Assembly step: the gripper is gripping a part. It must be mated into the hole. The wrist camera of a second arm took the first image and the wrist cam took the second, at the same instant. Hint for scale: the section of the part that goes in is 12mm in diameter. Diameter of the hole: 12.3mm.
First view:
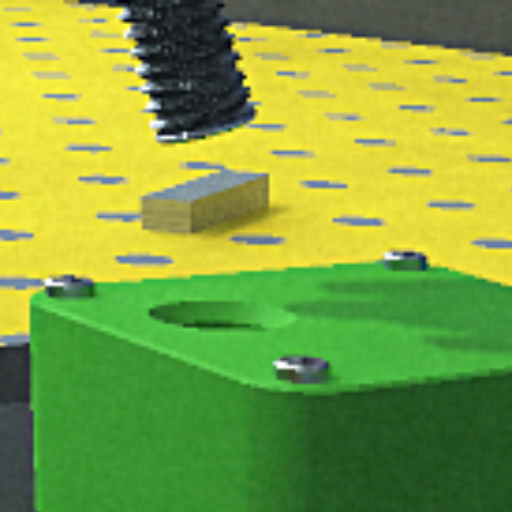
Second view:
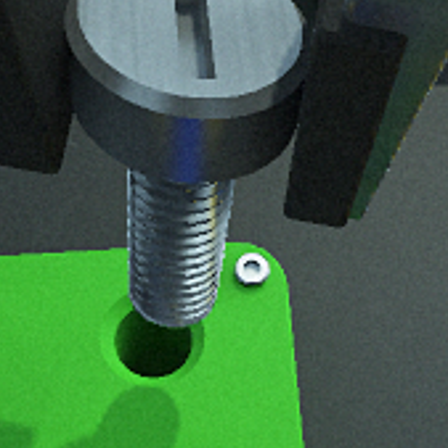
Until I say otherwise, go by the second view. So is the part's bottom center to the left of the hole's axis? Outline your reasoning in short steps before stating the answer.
Bottom at (173, 294), hole at (152, 336)
Gap along the axis ≈ 19.1 mm
Pushed straight in, it lands at (182, 340)
Its miss has a component of 27.9 px right
Scale that way ≈ 6.44 px/mm
Offset = 27.9 / 6.44 = 4.3 mm
=> No

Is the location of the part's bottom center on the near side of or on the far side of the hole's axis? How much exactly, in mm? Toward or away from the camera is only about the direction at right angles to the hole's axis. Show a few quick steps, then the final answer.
The second view: bottom at (173, 294), hole at (152, 336)
The first view: bottom at (207, 130), hole at (222, 315)
Let g be the gap along the axis, d the offset away from the second view's camera, and s the offset to the right in the second view
s ≈ 4.3 mm
In the second view it looks 4.8 mm out along the axis: 0.34 g + 0.94 d - 0.04 s = 4.8
In the first view it looks 19.6 mm out along the axis: 0.98 g - 0.13 d + 0.14 s = 19.6
Solving: g = 19.2 mm, d = -1.6 mm
=> Near side, 1.6 mm

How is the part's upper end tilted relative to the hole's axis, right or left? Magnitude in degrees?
Right, 10°

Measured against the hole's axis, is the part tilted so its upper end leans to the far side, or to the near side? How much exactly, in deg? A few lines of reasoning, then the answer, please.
Bottom at (173, 294)
30 mm back along its center line: (185, 117)
If it were straight, that would be at (150, 179)
The difference has a component of 60.8 px to the far side
At about 9.02 px/mm, that's 60.8 / 9.02 = 6.7 mm
Its upper end leans asin(6.7 / 30) = 13° that way, so its bottom points to the near side
=> Far side, 13°
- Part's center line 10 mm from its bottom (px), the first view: (180, 36)
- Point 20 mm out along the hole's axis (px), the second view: (137, 286)
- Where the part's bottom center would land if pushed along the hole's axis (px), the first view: (208, 306)
